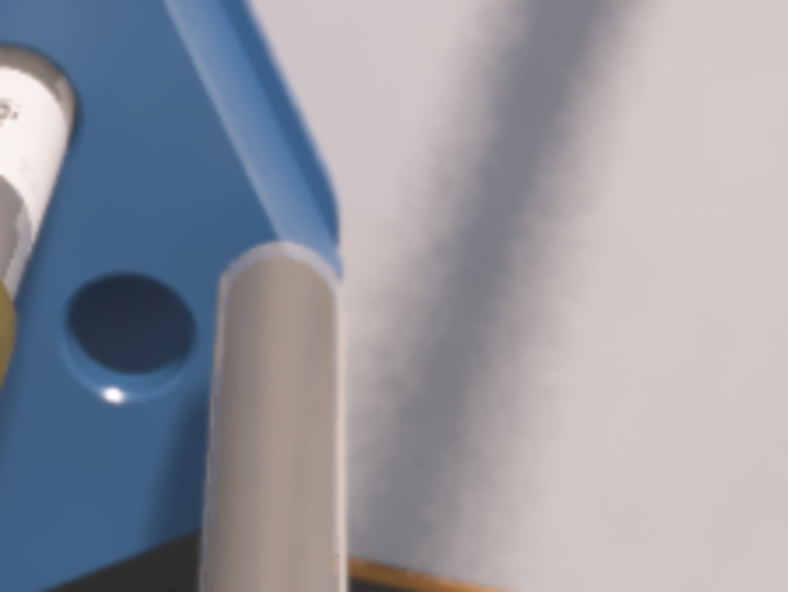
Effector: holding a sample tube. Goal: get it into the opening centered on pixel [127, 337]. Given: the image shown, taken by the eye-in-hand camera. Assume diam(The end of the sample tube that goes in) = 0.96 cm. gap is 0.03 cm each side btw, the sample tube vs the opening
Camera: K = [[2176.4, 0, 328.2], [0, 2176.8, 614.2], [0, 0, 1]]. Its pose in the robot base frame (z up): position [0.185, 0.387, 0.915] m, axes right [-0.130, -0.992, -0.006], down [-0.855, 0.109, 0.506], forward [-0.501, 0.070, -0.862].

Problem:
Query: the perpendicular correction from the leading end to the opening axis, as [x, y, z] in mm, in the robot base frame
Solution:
[-5.2, 13.3, 0.0]
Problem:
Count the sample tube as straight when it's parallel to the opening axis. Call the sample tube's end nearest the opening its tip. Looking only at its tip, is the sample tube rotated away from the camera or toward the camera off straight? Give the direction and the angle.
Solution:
Toward the camera, 14°
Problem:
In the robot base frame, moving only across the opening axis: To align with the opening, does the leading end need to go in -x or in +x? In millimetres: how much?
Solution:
-x, 5.2 mm
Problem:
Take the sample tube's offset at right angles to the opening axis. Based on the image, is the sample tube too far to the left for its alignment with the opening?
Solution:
No
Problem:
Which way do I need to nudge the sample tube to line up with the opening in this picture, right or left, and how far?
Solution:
Left, 11.2 mm
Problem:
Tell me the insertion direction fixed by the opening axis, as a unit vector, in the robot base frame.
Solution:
[0.00, 0.00, -1.00]
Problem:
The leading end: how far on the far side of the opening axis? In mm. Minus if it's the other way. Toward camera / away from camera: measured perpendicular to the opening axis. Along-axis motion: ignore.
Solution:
-8.9
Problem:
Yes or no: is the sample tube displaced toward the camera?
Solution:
Yes
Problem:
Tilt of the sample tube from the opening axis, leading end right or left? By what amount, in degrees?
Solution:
Left, 3°
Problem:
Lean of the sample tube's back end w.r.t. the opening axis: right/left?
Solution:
Right
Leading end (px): (280, 290)
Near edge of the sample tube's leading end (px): (289, 243)
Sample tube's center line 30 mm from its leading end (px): (273, 560)
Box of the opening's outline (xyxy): [64, 277, 191, 395]
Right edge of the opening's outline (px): (190, 347)
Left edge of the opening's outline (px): (64, 327)
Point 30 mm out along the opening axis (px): (90, 511)
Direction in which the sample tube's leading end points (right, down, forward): [0.00, -0.70, 0.71]
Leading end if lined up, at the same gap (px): (119, 374)
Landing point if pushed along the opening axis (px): (283, 256)
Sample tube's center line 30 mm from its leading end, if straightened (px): (269, 468)
